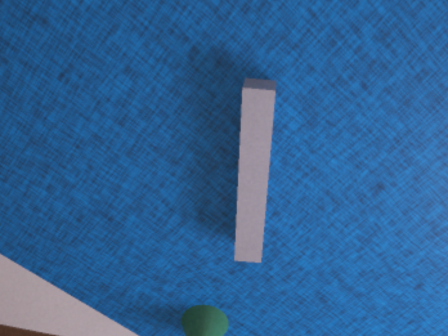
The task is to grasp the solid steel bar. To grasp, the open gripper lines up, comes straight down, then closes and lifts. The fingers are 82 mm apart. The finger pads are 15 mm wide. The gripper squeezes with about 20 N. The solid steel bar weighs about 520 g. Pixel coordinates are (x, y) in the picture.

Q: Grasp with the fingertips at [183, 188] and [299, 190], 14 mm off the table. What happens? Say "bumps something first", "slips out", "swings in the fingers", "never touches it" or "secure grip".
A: secure grip
